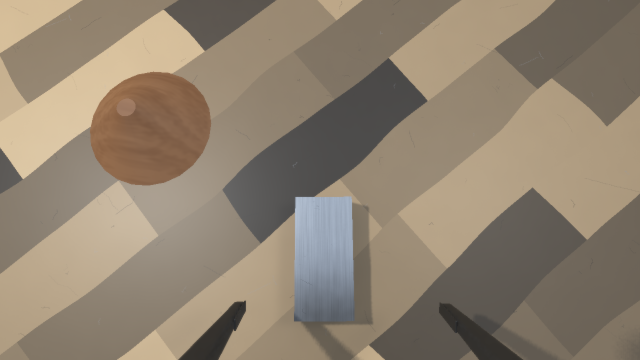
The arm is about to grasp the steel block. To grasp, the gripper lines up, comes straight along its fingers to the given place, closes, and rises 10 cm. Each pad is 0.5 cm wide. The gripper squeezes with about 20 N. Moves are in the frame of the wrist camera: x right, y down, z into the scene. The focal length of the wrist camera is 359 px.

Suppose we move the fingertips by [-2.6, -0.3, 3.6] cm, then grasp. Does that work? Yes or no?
Yes

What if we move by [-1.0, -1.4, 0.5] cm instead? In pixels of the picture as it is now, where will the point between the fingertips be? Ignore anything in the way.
[318, 271]

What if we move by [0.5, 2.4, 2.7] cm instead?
[348, 334]

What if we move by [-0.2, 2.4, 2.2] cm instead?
[336, 339]

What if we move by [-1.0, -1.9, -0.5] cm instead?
[319, 265]

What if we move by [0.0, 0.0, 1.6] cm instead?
[340, 295]

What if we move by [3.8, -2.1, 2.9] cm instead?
[412, 246]

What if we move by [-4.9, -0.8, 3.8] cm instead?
[247, 267]
